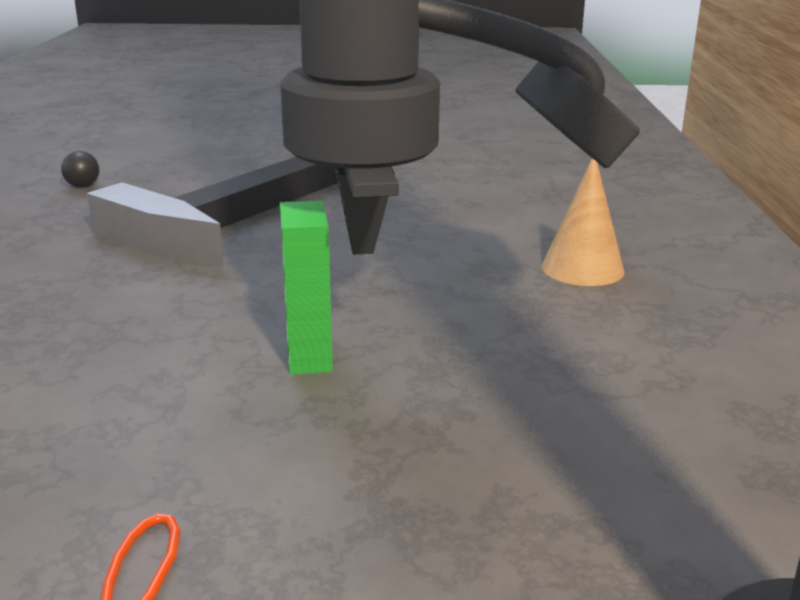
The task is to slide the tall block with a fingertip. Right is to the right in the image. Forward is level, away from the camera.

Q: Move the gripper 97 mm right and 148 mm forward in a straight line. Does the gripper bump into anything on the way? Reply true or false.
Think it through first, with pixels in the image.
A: Path of the gripper's tip: [362, 252] to [523, 164]
Height above the table: 56 mm to 56 mm
Nothing is in the way.
Answer: false
